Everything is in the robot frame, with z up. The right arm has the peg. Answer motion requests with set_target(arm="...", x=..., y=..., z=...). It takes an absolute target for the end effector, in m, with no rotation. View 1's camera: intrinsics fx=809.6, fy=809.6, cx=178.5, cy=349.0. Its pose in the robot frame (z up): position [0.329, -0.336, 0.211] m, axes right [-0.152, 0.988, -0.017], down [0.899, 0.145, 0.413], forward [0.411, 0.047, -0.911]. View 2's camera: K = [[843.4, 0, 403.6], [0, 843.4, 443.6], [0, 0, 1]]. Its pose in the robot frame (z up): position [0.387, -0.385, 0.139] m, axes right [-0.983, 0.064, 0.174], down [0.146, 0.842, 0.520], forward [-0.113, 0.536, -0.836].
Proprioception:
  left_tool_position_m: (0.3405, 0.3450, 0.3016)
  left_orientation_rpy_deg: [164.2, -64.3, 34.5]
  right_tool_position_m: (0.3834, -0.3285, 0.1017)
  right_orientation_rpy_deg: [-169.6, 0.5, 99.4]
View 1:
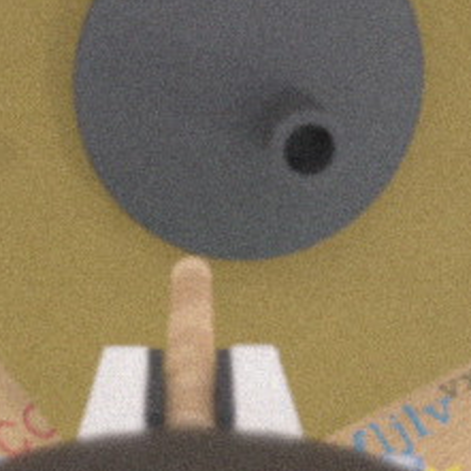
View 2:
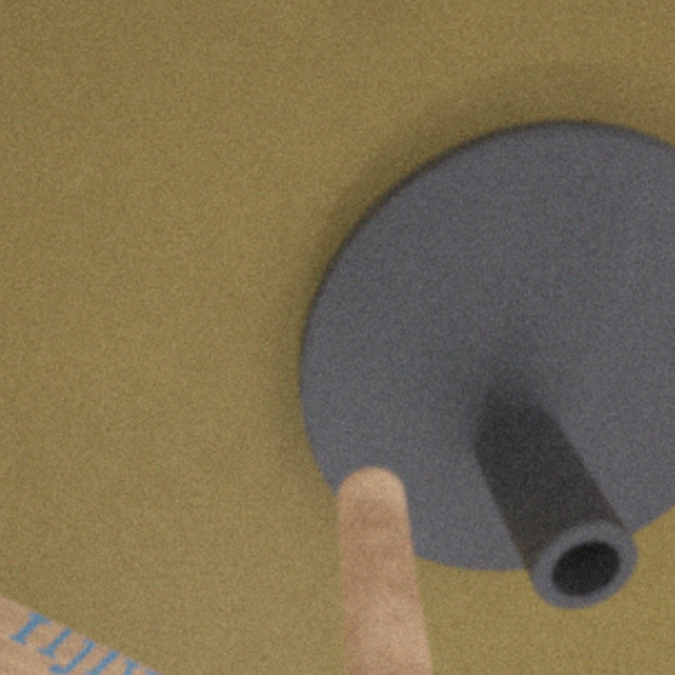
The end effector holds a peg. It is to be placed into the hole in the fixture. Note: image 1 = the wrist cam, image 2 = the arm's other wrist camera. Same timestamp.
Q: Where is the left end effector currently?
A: (0.3405, 0.3450, 0.3016)
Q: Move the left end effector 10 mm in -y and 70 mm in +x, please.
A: set_target(arm="left", x=0.4105, y=0.3350, z=0.3016)
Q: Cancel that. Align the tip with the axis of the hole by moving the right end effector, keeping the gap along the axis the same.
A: set_target(arm="right", x=0.3565, y=-0.3109, z=0.1017)
